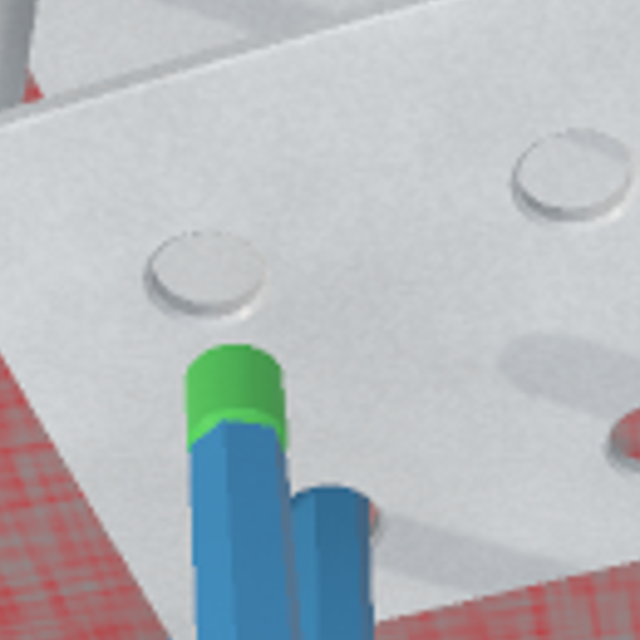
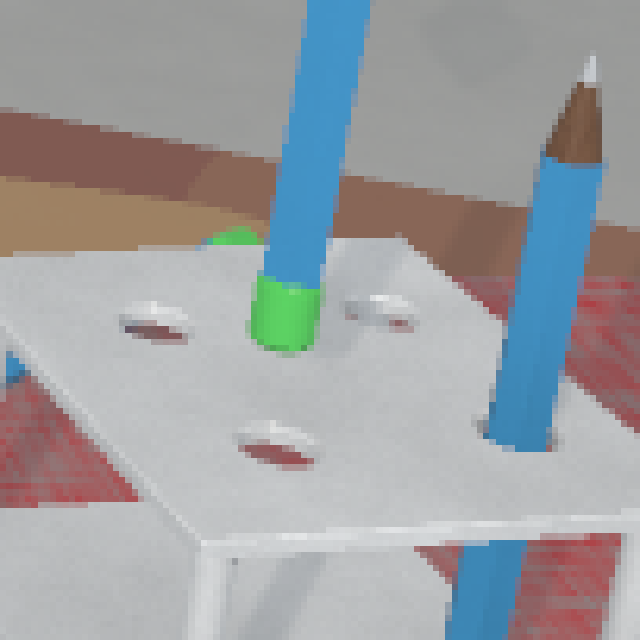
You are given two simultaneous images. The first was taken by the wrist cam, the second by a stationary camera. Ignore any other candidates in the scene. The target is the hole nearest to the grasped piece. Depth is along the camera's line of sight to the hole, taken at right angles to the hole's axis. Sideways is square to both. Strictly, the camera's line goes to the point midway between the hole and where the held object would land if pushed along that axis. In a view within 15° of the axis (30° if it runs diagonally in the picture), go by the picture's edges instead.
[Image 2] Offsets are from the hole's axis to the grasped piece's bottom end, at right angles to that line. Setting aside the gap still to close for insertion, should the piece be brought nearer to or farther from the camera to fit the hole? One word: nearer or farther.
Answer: nearer
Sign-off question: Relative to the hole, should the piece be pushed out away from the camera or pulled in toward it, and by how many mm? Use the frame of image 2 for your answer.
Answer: In toward the camera, 2.0 mm
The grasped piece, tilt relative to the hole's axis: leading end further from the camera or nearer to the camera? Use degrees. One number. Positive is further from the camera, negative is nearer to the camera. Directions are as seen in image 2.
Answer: -3
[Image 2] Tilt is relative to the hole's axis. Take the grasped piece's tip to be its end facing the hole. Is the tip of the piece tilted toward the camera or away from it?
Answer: toward
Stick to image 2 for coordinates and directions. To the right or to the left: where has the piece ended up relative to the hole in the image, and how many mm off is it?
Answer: To the left, 1.8 mm
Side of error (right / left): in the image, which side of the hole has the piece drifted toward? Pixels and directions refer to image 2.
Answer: Left
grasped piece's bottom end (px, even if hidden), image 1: [233, 371]
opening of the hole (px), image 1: [207, 280]
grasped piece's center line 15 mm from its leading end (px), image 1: [241, 512]
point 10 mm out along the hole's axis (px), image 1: [204, 362]
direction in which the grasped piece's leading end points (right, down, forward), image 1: [-0.10, -0.74, 0.66]
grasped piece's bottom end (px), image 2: [279, 343]
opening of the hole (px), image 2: [278, 445]
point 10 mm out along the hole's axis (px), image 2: [291, 372]
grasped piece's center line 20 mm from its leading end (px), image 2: [307, 190]
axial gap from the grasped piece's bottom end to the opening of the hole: 12.4 mm
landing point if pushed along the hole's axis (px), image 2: [263, 434]
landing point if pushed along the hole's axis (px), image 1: [235, 268]
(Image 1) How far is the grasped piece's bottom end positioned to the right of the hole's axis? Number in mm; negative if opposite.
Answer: 2.3
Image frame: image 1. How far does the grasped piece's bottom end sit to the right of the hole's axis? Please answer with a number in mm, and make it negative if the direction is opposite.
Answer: 2.3
